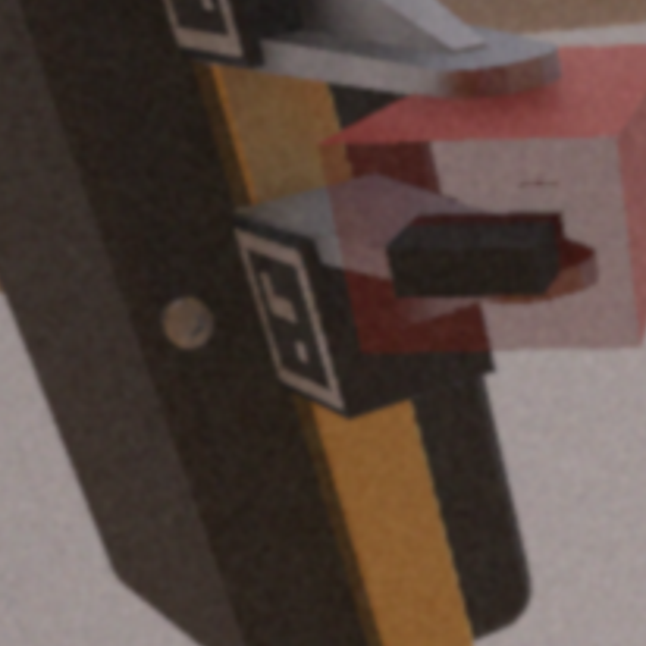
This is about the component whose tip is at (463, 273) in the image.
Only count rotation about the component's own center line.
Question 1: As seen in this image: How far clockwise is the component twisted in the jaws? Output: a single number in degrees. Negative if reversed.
3

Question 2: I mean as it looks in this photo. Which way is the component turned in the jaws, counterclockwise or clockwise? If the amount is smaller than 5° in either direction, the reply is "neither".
neither

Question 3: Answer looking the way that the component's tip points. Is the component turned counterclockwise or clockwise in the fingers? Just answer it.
Counterclockwise
